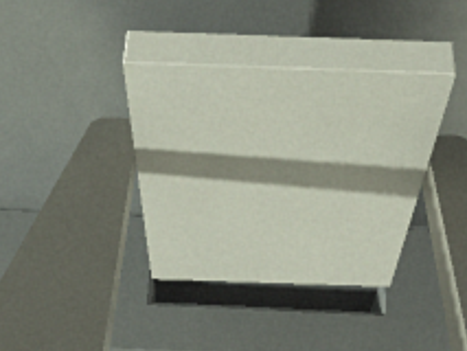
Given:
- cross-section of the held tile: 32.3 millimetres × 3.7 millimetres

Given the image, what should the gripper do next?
It's lined up and straight, so slide it straight in.
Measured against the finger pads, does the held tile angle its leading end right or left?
Right
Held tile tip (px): (271, 269)
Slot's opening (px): (267, 291)
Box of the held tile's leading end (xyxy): [152, 252, 389, 287]
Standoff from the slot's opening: 8 mm
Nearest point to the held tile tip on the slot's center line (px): (271, 269)
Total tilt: 3°
